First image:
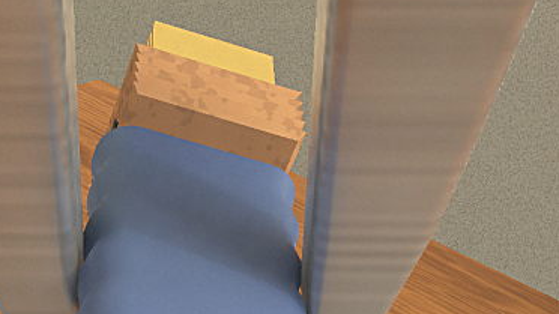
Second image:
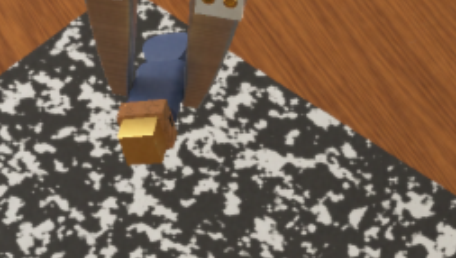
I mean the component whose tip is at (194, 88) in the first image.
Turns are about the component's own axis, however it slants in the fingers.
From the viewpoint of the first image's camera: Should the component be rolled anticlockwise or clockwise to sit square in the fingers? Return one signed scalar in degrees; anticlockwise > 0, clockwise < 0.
18
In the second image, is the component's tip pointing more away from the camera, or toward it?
toward
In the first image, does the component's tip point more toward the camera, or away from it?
away
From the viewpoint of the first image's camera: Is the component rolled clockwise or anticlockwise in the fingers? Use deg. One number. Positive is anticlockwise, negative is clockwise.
-18
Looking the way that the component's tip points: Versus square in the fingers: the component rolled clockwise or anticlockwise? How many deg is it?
clockwise, 18°
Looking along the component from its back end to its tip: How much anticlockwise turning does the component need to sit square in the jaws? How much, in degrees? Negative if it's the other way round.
18
